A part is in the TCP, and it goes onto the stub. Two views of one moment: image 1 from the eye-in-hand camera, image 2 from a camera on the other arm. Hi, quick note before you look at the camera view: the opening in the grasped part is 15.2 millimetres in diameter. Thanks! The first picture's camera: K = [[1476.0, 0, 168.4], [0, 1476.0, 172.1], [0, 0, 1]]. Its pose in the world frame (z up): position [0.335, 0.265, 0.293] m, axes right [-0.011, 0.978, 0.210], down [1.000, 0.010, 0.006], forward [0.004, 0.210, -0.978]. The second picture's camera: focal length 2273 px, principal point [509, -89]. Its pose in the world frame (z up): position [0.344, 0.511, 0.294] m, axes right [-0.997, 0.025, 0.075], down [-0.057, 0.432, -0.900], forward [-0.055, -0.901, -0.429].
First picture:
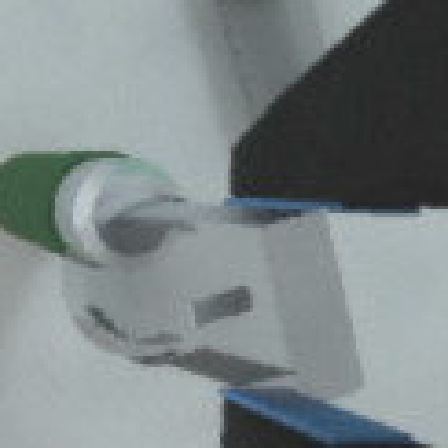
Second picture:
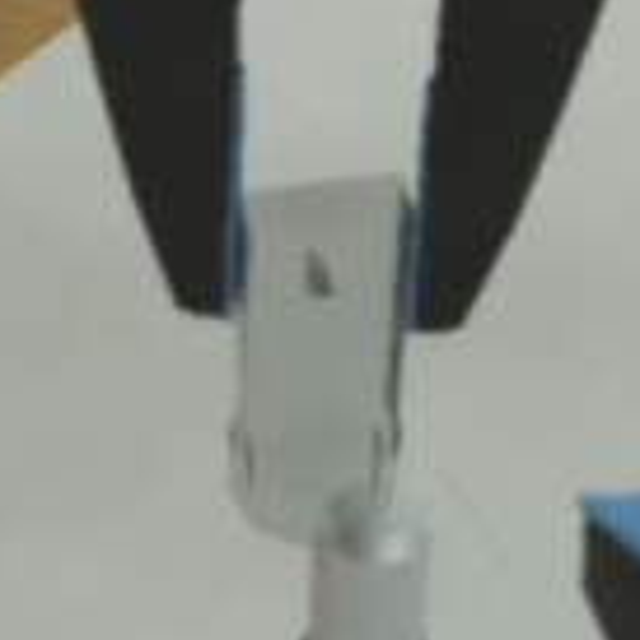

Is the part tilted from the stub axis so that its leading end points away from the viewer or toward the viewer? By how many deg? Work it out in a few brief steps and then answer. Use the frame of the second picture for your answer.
Leading end at [313, 477]
30 mm back along its center line: [322, 299]
If it were straight, that would be at [323, 266]
The difference has a component of 28.9 px toward the viewer
At about 5.22 px/mm, that's 28.9 / 5.22 = 5.5 mm
Its back end leans asin(5.5 / 30) = 11° that way, so its leading end points away from the viewer
So: 11° away
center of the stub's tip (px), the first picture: [133, 215]
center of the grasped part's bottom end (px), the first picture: [138, 276]
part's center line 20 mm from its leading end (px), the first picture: [206, 289]
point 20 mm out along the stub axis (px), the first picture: [166, 221]
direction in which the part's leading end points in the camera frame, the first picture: [-0.39, 0.00, 0.92]
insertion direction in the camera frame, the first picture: [-0.21, -0.01, 0.98]
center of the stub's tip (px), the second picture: [373, 510]
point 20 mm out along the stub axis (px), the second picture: [382, 373]
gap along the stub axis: 4.4 mm
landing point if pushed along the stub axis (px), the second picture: [311, 507]
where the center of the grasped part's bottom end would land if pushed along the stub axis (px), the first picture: [131, 273]
